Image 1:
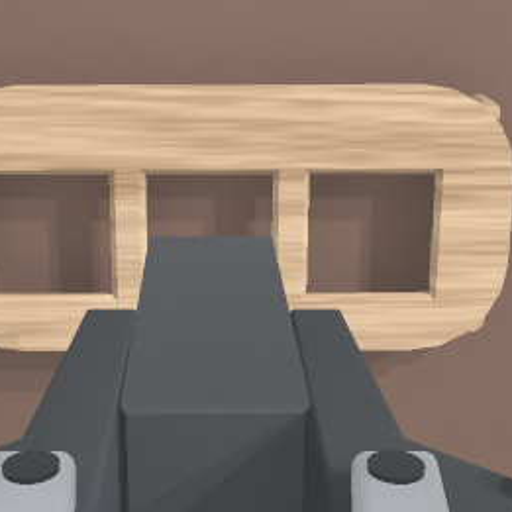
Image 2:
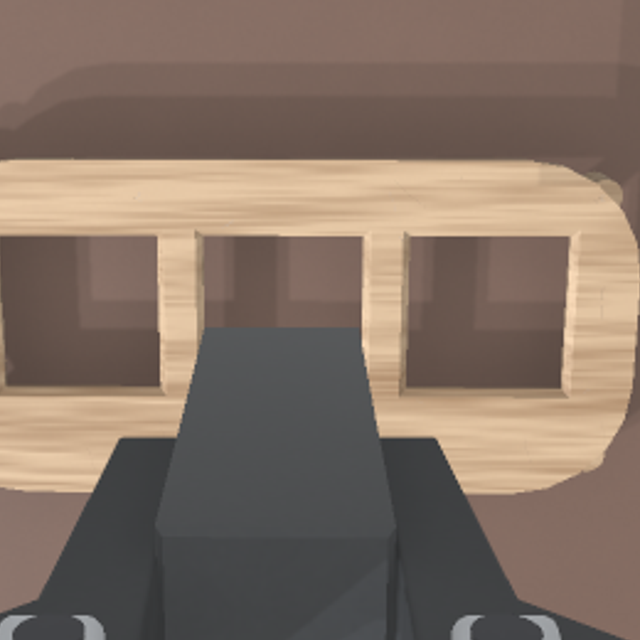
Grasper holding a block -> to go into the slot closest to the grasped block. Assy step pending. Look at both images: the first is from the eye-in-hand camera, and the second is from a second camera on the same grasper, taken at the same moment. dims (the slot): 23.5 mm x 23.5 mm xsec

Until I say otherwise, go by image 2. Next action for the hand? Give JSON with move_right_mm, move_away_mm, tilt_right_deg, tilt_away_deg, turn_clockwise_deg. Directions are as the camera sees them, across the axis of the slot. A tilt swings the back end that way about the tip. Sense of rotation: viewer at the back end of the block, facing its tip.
{"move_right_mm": -0.1, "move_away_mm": -1.3, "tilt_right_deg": 0, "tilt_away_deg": 0, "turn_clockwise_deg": 0}

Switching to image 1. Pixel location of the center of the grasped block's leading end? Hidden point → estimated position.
[210, 292]

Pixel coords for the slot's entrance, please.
[209, 236]

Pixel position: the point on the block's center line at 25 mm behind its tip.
[212, 359]

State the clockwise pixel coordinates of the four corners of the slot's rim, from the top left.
[145, 175], [273, 175], [271, 295], [147, 296]

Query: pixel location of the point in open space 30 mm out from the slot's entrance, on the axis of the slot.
[210, 291]

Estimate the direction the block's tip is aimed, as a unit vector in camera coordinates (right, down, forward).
[-0.01, -0.26, 0.96]

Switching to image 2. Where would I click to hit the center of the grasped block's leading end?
[281, 398]

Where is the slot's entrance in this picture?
[283, 315]

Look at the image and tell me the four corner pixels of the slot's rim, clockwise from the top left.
[202, 236], [364, 237], [361, 390], [204, 390]

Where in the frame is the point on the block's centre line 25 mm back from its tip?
[279, 477]

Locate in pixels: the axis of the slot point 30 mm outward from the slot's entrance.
[281, 378]

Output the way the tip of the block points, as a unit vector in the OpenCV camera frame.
[0.01, -0.26, 0.97]

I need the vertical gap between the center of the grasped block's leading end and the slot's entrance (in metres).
0.034 m

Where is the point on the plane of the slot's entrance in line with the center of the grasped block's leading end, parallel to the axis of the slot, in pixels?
[283, 323]

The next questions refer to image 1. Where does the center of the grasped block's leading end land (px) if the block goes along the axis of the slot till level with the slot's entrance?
[209, 230]
